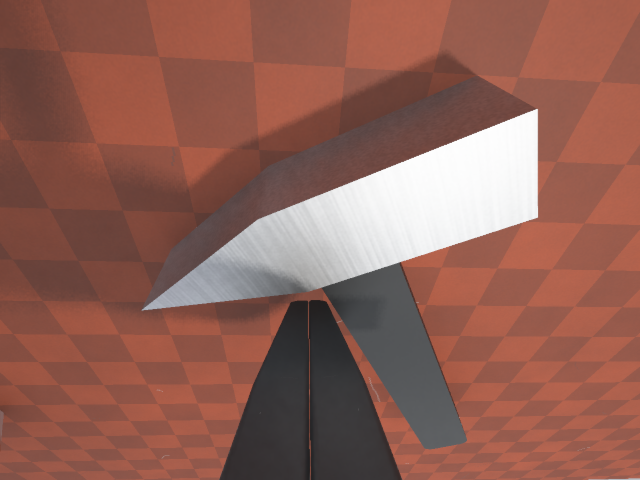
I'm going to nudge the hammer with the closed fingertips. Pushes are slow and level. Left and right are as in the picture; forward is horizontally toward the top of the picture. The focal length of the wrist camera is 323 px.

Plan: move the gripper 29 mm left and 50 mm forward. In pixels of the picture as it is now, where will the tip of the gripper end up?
[201, 190]

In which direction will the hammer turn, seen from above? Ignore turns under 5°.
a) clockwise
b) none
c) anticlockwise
a
